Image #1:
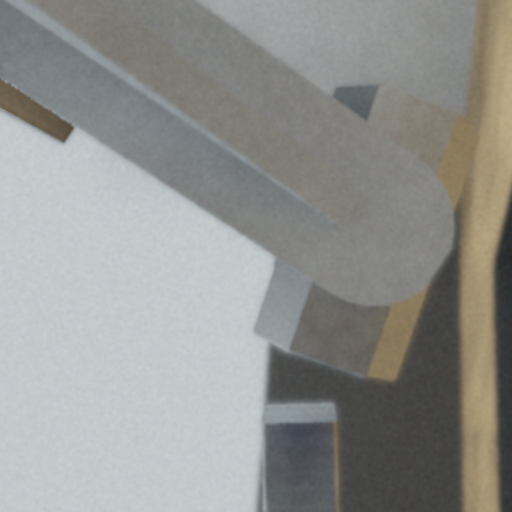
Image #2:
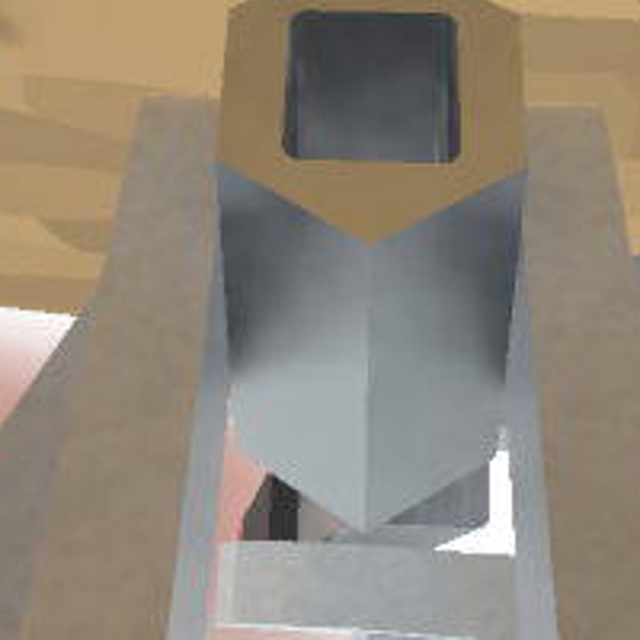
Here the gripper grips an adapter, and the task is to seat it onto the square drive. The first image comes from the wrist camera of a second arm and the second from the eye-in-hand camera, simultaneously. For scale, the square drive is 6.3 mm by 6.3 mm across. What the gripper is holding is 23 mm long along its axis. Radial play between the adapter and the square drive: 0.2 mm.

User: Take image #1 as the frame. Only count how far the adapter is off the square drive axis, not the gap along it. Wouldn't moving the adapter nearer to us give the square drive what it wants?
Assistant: Yes

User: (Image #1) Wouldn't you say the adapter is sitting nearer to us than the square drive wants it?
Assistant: No

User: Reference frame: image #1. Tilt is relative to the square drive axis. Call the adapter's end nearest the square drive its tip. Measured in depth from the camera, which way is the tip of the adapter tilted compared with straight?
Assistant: Toward the camera

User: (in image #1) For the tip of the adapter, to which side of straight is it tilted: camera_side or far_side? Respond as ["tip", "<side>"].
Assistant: ["tip", "camera_side"]

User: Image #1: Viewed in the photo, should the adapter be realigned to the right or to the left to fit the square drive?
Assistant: Left

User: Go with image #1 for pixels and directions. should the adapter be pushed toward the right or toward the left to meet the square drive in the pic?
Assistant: toward the left

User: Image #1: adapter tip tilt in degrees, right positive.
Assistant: -20

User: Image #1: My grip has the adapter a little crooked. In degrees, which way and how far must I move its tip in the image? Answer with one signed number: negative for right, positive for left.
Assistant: -20°
